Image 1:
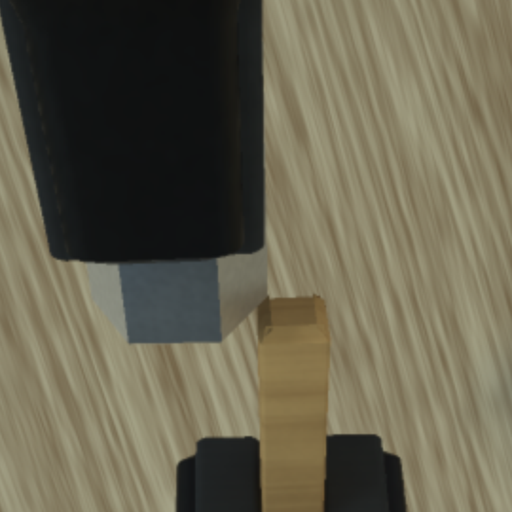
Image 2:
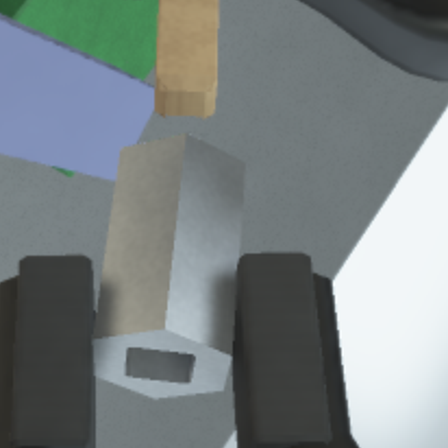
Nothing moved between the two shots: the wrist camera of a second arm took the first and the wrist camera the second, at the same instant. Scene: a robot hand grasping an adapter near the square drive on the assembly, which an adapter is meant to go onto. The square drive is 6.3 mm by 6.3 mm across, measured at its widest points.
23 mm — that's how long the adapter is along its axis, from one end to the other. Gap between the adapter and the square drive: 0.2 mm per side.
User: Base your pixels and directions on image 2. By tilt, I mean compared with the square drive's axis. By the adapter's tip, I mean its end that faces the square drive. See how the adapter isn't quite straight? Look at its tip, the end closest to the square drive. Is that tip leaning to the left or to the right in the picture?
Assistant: Right
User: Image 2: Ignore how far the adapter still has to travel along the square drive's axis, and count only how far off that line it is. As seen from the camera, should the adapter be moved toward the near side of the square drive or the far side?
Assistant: near
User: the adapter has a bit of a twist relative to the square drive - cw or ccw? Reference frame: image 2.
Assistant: cw
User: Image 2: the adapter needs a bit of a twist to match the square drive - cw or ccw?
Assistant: ccw
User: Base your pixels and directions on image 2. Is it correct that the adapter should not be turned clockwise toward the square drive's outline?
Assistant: Yes
